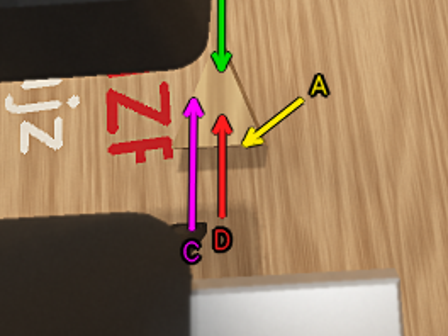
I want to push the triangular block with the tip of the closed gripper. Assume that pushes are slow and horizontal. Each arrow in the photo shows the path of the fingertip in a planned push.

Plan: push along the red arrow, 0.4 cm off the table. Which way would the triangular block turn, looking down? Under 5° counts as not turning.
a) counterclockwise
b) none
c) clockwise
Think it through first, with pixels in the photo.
The push goes from (222, 215) to (222, 118).
In the photo, it goes mostly up.
The center of mass is at (221, 110).
The push's line passes through the center of mass.
Pushing up, through the center of mass, slides it with almost no turn.
Answer: b
